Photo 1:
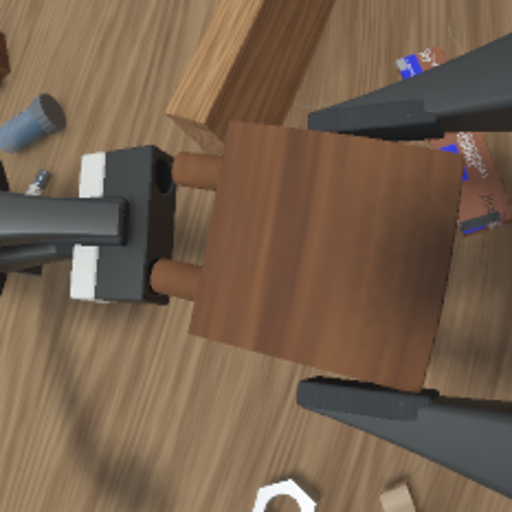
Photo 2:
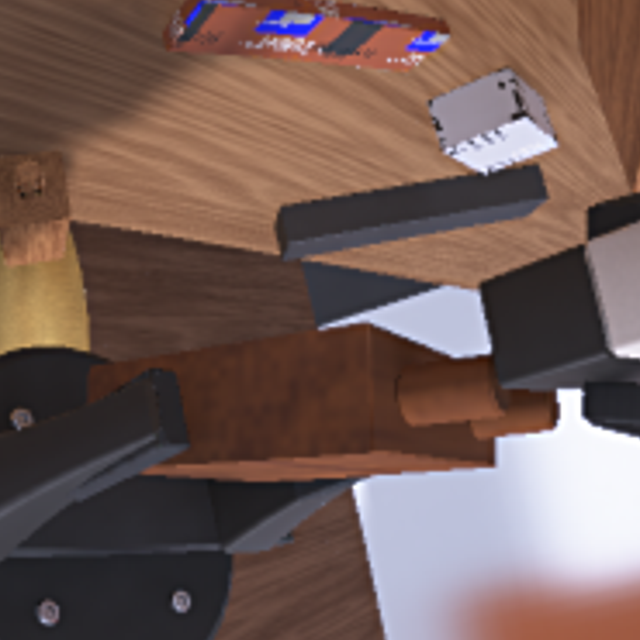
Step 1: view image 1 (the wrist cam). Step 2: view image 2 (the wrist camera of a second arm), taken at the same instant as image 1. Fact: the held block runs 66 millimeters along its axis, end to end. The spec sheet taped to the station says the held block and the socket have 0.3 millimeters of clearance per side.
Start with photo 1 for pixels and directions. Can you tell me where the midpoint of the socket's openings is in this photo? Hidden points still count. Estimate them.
[161, 225]

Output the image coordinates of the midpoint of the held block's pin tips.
[168, 221]

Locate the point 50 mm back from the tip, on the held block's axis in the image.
[374, 260]

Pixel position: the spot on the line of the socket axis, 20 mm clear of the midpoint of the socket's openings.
[233, 222]

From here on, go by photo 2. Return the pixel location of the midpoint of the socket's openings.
[555, 344]

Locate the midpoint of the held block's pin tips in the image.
[530, 395]

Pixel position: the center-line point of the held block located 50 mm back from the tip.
[250, 424]

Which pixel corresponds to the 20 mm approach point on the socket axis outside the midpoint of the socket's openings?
[443, 379]

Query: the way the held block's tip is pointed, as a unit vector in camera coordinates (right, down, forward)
[0.80, -0.14, -0.58]

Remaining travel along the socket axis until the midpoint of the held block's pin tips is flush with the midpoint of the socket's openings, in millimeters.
5.4 mm

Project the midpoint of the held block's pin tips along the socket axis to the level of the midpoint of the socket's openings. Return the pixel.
[563, 386]

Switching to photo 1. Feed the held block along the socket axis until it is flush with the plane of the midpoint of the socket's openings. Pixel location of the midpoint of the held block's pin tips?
[149, 222]

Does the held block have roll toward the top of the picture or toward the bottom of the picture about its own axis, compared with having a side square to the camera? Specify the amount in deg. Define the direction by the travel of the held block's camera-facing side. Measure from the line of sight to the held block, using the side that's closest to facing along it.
up, 3°

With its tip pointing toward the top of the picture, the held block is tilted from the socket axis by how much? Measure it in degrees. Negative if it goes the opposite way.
12

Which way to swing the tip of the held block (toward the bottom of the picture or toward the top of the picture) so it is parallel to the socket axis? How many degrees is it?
down, 12°

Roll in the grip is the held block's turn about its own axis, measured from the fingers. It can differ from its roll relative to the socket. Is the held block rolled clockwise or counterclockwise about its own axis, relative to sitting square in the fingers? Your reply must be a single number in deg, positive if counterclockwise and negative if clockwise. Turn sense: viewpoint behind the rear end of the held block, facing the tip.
1

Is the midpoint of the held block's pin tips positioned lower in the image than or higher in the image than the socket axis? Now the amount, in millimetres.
higher, 1.0 mm

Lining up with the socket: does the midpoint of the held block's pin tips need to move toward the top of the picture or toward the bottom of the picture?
down

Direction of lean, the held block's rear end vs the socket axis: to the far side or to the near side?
far side

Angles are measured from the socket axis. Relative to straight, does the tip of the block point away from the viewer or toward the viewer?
toward

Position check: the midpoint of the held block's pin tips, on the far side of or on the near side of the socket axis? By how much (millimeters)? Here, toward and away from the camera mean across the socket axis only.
near side, 6.1 mm

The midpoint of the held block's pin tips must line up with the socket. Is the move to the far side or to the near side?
far side

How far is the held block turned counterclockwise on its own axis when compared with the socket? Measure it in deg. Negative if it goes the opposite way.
4

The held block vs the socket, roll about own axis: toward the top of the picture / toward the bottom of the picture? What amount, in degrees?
down, 4°
